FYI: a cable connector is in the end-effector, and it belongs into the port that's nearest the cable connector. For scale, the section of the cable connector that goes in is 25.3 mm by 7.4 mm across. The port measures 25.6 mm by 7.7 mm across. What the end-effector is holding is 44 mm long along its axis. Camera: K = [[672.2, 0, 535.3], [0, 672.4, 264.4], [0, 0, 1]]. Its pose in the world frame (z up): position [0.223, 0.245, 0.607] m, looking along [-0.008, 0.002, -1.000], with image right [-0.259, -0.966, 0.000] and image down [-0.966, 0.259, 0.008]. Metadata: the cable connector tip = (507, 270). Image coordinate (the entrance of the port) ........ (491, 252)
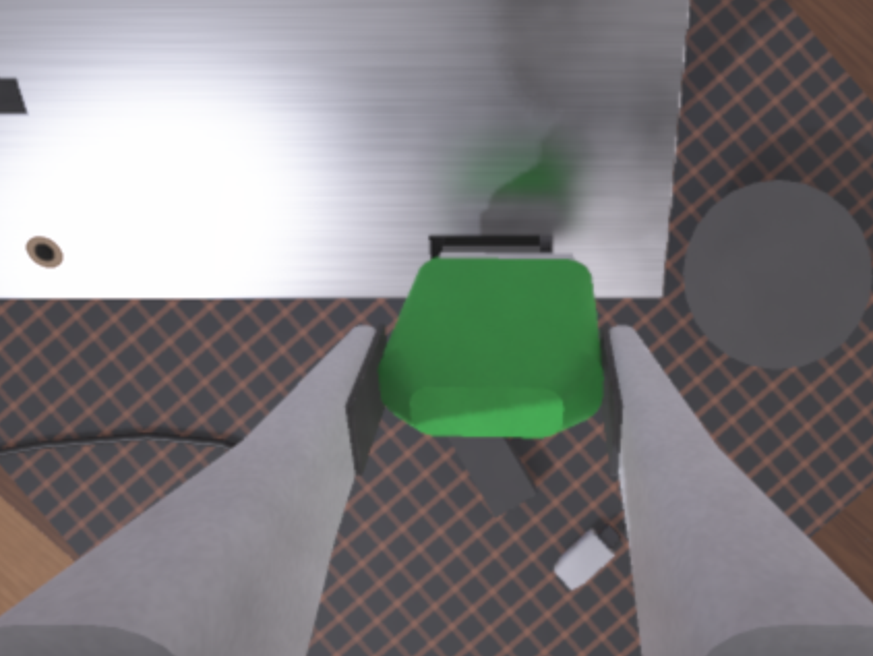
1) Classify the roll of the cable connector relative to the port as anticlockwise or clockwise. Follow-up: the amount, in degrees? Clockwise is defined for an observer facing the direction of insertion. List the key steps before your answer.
Across its tip, its midline runs from (442, 269) to (572, 270)
Matched to the port, that would run from (442, 269) to (572, 270)
So it's rolled about 0°
So: 0°
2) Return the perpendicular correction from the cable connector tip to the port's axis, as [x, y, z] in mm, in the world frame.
[0.2, 3.9, -0.4]
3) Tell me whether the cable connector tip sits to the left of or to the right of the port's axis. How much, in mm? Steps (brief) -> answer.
Tip at (507, 270), port at (491, 252)
Gap along the axis ≈ 10.3 mm
Pushed straight in, it lands at (509, 248)
Its miss has a component of 17.5 px to the right
Scale that way ≈ 4.83 px/mm
Offset = 17.5 / 4.83 = 3.6 mm
So: Right, 3.6 mm
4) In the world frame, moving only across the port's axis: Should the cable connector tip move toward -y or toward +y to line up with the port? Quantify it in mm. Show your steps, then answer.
Move to the right ≈ -3.6 mm, along [-0.37, -0.93, -0.05]
Move away from the viewer ≈ 1.4 mm, along [-0.83, 0.36, -0.42]
y: -3.6 × -0.93 + 1.4 × 0.36 = 3.9 mm
So: +y, 3.9 mm
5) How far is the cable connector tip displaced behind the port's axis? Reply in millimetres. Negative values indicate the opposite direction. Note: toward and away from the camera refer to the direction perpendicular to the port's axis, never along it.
-1.4
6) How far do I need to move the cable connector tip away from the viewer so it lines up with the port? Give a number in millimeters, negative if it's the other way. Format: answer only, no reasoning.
1.4
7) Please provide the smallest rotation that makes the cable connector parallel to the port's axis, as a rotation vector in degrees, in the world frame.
[1, 0, 1]
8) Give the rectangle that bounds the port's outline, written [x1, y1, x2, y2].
[428, 235, 553, 269]
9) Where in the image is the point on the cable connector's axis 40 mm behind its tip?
(489, 395)
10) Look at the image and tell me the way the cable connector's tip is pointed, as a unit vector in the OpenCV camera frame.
[0.03, -0.43, 0.90]
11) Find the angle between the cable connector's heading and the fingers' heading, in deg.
1°
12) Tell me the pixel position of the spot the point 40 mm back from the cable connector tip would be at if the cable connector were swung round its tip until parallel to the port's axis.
(496, 395)
